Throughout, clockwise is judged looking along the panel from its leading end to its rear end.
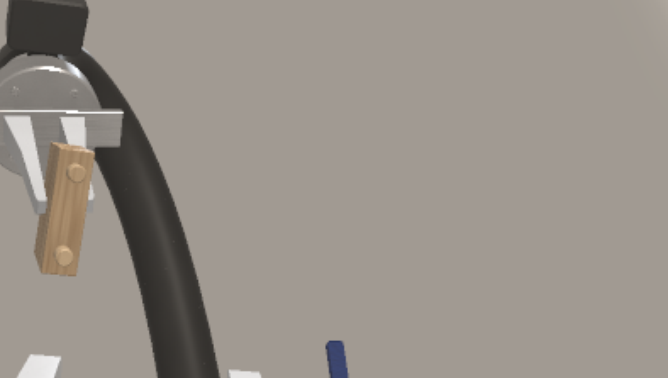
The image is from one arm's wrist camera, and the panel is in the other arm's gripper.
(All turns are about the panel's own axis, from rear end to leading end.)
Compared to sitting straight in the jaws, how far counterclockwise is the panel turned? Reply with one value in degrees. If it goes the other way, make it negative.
-8
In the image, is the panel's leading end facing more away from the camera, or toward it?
toward
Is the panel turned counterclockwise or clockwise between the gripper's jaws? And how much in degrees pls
clockwise, 8°
